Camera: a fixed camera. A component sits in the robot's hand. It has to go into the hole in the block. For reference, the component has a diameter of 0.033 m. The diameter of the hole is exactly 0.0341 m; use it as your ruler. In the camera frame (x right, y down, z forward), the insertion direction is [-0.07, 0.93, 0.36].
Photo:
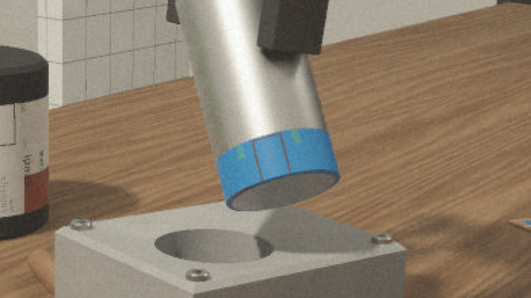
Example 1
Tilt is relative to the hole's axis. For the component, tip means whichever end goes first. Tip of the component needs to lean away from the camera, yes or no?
Yes
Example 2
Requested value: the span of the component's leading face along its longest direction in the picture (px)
117 px
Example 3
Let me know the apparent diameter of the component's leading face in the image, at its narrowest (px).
30 px
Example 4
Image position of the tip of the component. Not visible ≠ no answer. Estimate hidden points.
(283, 192)
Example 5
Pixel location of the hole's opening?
(214, 245)
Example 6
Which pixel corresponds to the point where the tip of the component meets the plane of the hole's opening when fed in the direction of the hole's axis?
(280, 252)
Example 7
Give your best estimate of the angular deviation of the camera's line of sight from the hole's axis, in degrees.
73.4°
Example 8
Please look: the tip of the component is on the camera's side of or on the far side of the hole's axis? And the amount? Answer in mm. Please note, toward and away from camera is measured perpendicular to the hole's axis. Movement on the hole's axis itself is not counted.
camera's side, 3.0 mm
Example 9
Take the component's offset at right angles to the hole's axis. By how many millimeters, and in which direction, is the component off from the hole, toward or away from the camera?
3.0 mm toward the camera
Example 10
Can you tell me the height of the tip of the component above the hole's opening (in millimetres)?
17.5 mm
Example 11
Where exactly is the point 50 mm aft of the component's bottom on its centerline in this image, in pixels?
(240, 26)
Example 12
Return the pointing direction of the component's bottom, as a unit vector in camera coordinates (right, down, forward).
[0.25, 0.96, -0.13]
